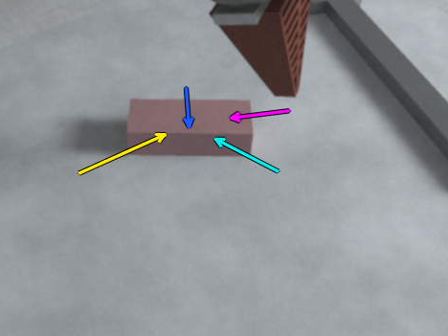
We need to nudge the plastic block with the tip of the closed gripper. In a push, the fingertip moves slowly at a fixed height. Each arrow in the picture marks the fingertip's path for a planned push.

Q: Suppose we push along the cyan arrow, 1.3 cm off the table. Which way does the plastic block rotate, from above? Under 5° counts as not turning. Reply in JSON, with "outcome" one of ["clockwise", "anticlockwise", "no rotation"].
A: {"outcome": "anticlockwise"}
